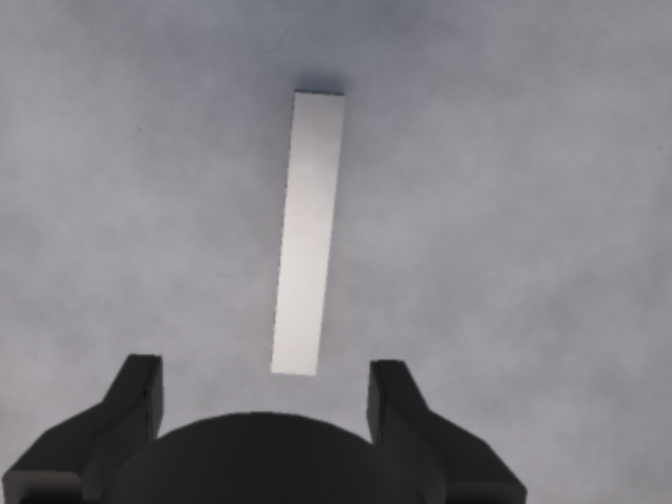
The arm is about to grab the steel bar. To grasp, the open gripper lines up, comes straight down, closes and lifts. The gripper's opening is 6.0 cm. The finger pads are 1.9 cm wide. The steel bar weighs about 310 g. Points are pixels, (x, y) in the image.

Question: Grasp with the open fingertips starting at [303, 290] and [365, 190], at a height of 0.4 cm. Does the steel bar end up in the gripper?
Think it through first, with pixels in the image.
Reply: Way in: a finger hits the steel bar at [320, 306].
Answer: No.
